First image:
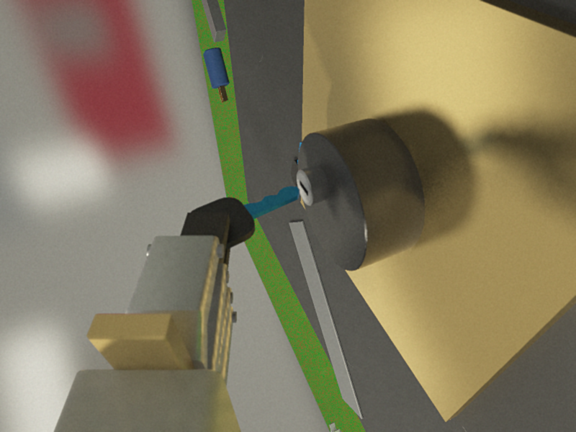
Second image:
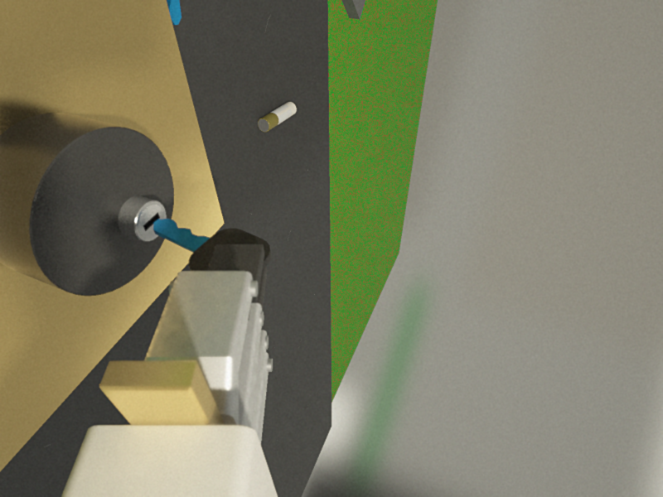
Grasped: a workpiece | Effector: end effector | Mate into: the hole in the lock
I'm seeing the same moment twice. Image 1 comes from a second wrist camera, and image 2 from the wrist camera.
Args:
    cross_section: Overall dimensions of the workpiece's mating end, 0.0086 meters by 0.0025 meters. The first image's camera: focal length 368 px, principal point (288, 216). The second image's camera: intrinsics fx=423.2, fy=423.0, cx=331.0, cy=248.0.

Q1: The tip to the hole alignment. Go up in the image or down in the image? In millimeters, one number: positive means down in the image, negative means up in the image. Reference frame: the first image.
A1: -0.1

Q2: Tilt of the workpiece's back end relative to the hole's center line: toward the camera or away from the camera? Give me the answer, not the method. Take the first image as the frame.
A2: Toward
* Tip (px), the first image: (298, 189)
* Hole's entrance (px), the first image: (303, 188)
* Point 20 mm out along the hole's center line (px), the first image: (264, 199)
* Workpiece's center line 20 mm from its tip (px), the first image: (261, 206)
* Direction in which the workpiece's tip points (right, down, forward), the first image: [0.85, -0.39, 0.34]
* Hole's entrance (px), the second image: (151, 221)
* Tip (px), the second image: (157, 223)
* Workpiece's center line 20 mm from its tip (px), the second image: (192, 239)
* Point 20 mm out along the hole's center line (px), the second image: (191, 234)
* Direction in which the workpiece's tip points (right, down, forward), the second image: [-0.85, -0.35, 0.38]
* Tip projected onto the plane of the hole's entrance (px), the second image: (151, 221)
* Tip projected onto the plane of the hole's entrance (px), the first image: (303, 188)

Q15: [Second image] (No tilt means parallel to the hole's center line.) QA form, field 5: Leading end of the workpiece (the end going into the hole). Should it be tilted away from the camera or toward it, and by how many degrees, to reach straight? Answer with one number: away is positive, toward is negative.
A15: -6°
